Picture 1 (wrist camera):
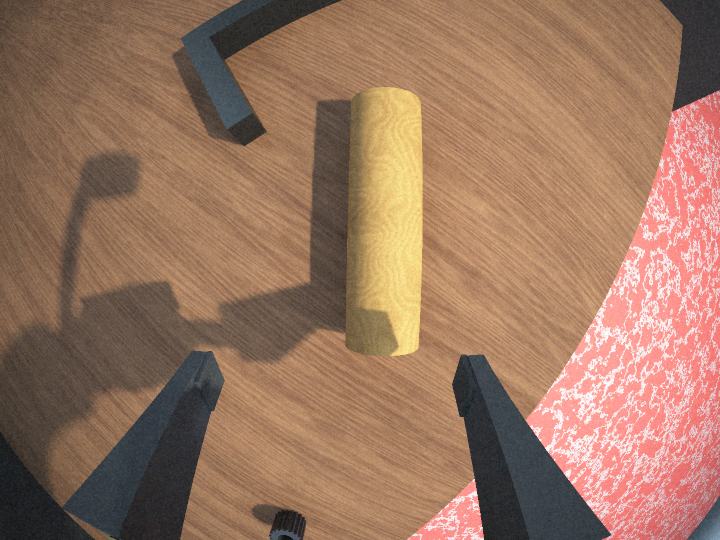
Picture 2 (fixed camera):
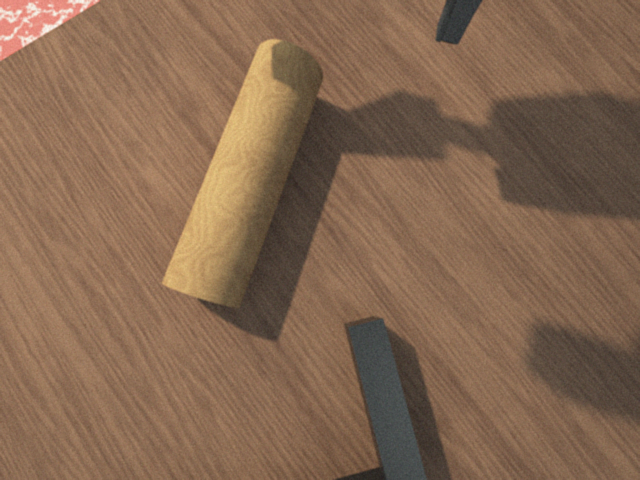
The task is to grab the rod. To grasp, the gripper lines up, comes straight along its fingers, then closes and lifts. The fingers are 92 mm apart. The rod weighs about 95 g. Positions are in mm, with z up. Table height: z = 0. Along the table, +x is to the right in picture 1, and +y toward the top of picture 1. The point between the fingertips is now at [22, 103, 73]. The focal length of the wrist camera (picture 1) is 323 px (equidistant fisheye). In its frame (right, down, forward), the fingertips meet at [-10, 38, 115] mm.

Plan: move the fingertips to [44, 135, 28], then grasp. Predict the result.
It's held firmly, and lifts cleanly.

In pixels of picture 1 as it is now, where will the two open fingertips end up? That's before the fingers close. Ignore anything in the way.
[293, 278] and [473, 278]

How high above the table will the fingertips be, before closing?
28 mm

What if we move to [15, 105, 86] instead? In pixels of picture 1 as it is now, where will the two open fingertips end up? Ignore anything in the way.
[188, 369] and [447, 377]

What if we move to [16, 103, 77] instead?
[201, 367] and [442, 373]
